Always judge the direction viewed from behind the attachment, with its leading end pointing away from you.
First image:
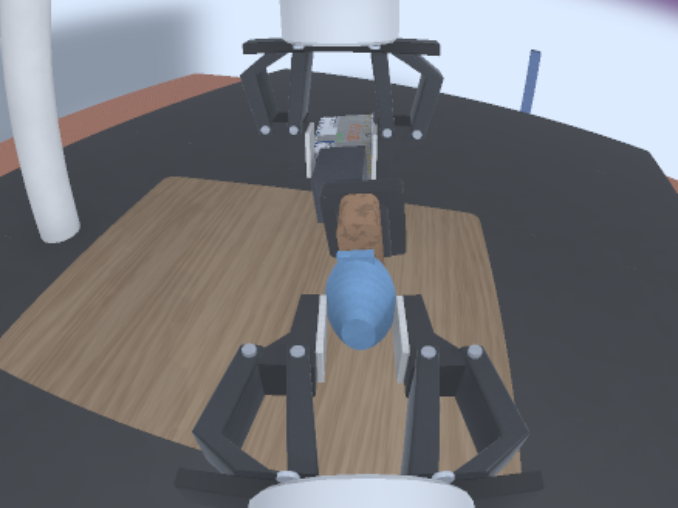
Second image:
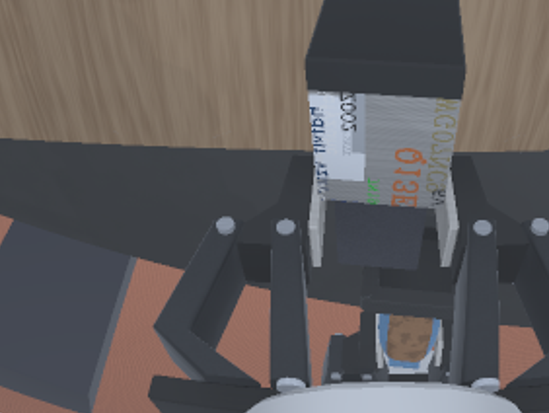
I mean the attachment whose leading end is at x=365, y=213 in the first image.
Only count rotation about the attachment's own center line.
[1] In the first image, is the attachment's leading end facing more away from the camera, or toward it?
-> away

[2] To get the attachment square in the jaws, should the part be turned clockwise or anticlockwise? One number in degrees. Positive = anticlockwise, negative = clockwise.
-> -7
